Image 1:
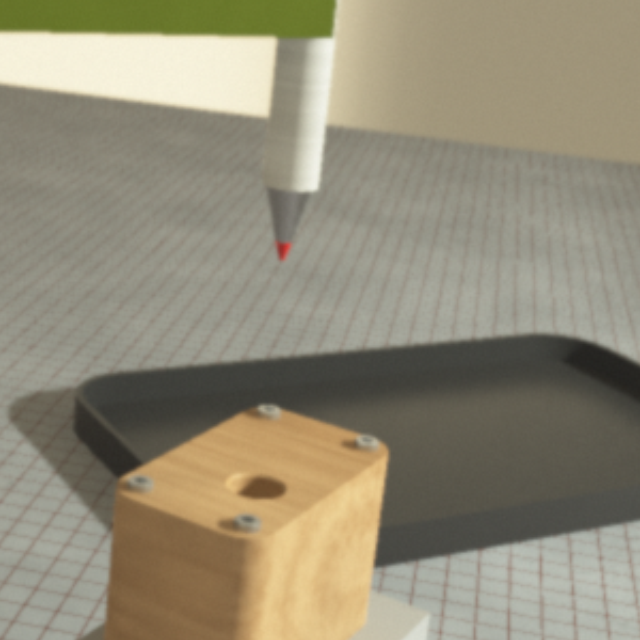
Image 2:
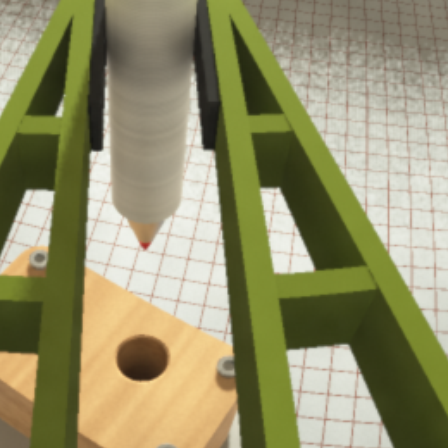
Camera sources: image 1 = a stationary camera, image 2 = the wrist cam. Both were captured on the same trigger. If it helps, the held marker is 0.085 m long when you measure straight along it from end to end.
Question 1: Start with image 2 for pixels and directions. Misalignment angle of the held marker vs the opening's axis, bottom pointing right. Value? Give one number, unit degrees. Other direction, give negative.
0
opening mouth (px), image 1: (256, 485)
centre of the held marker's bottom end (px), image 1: (281, 259)
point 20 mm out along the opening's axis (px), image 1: (266, 396)
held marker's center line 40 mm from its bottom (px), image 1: (302, 61)
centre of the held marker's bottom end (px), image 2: (145, 246)
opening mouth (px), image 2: (142, 358)
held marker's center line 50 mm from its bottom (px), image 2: (150, 30)
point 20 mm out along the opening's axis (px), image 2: (143, 321)
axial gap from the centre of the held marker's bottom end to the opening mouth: 49.5 mm
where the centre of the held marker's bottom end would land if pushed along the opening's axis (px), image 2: (142, 358)
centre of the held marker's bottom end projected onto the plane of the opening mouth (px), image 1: (256, 485)
